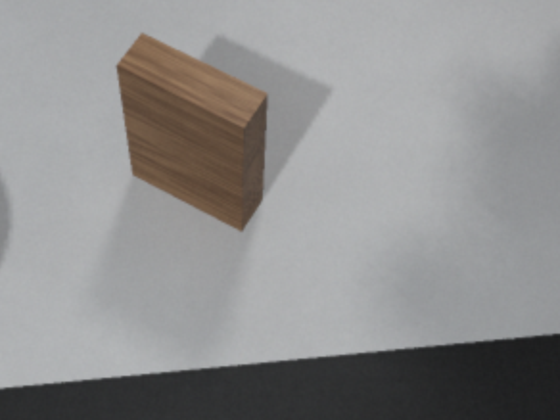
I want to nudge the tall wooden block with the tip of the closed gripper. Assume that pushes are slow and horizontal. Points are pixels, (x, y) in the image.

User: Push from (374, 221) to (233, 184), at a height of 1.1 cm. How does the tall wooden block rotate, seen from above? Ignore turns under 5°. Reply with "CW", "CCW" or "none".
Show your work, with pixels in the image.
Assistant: In the image, it goes mostly left.
The center of mass is at (194, 137). Projected to the push's height, it's at (196, 174).
The push's line passes through the center of mass.
Pushing left, through the center of mass, slides it with almost no turn.
Answer: none
